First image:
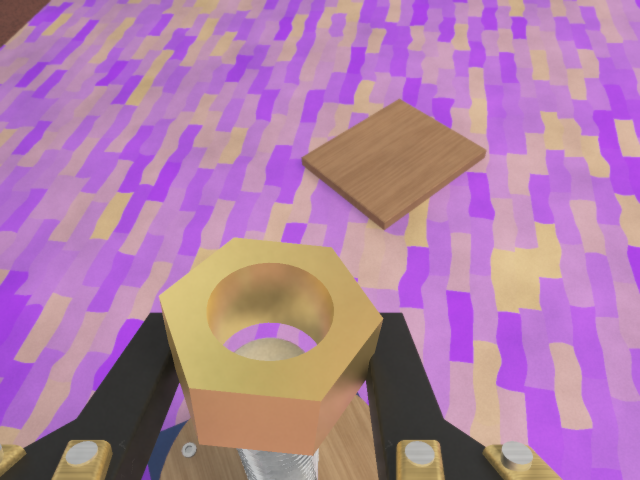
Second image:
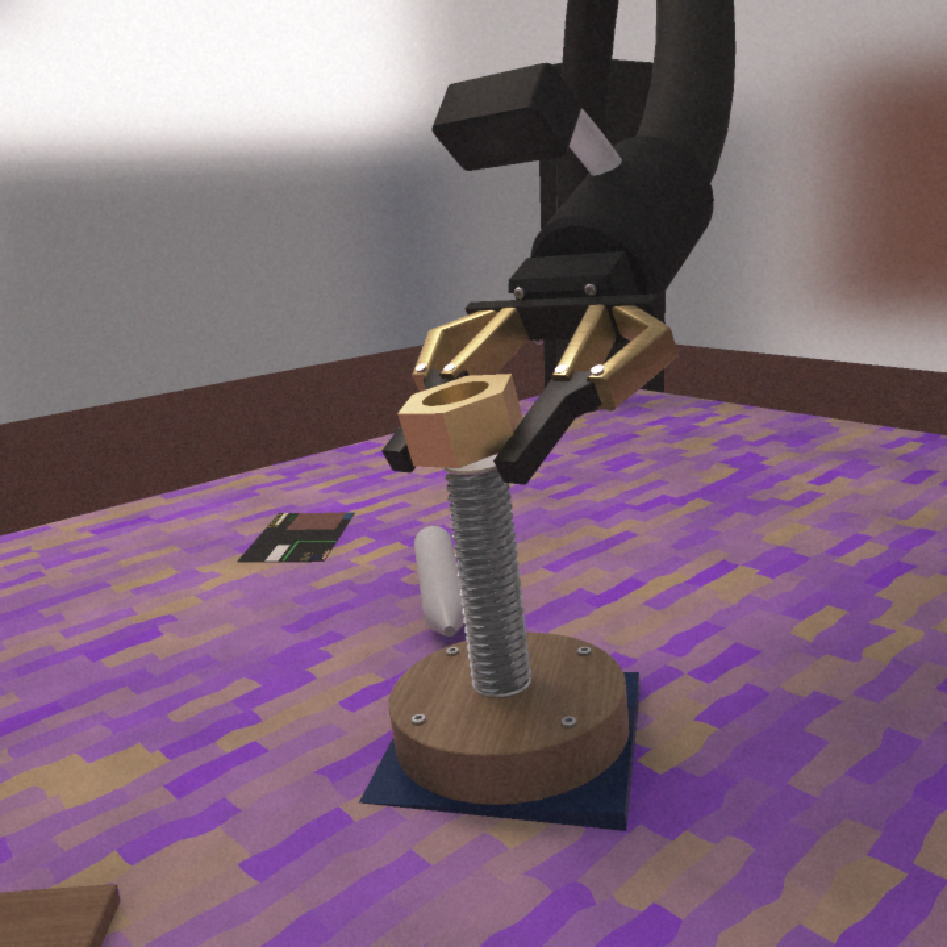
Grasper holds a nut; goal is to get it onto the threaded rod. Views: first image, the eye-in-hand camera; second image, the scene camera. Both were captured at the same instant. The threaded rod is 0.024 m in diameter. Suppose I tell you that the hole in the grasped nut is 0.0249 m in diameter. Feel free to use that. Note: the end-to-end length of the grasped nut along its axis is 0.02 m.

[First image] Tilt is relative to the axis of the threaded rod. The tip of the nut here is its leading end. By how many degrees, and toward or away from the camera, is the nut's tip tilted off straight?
6 degrees, toward the camera.
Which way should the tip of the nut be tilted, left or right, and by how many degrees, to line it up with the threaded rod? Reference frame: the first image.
Right, 6 degrees
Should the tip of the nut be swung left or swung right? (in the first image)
It should be swung right.
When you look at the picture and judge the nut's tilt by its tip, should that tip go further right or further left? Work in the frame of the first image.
The tip should go further right.
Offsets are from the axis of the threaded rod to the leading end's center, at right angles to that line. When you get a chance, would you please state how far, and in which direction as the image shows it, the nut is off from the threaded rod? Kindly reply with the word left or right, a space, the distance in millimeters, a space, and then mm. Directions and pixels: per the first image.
right 1.2 mm
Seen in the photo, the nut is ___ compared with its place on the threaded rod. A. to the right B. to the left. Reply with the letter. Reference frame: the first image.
A
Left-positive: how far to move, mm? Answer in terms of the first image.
1.2 mm
